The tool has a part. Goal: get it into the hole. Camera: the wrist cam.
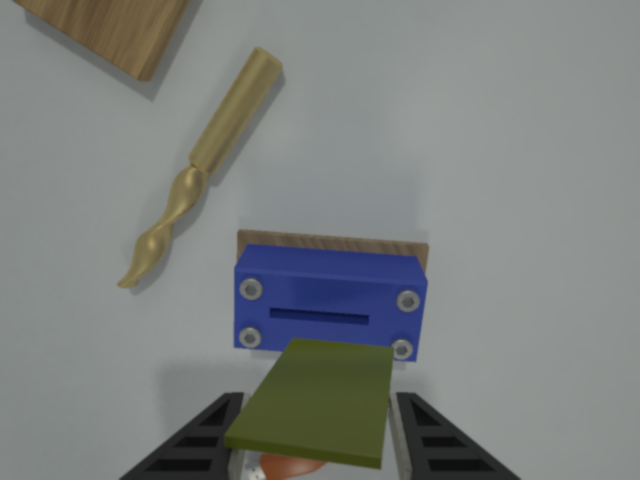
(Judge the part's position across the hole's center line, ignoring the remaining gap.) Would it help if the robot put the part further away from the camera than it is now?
No
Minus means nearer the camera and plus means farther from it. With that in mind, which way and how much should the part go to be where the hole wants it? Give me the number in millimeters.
-4.4 mm
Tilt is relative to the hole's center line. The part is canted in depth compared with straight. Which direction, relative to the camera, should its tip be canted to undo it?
Toward the camera
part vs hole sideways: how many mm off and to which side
7.1 mm, right
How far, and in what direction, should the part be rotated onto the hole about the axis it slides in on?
3.5 degrees clockwise
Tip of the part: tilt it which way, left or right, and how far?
9.3° to the left
